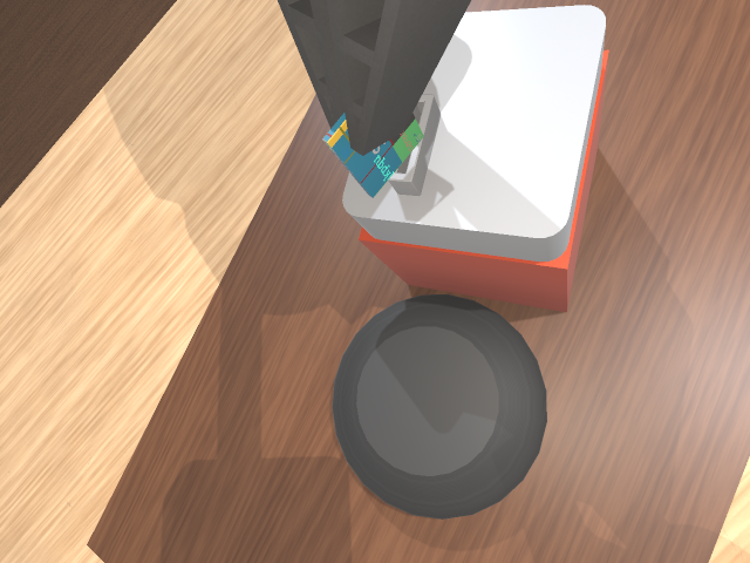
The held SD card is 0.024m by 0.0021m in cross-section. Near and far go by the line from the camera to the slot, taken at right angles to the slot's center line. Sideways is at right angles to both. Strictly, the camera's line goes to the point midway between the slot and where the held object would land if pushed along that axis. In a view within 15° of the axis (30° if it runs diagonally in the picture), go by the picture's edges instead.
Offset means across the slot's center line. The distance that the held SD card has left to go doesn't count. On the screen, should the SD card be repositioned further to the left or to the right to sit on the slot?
It should be repositioned further to the right.
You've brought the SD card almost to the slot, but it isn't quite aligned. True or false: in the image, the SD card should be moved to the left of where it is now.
False
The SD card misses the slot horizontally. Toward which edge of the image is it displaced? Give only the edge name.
left
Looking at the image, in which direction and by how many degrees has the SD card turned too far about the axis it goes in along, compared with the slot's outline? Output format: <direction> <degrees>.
clockwise 27
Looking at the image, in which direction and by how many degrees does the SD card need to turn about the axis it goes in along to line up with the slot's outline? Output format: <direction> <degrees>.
counterclockwise 27
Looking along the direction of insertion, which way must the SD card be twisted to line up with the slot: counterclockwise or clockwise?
counterclockwise
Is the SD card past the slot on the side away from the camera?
No
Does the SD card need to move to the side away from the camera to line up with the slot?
Yes
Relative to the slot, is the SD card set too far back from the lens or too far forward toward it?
Too far forward toward the lens, 9.2 mm.
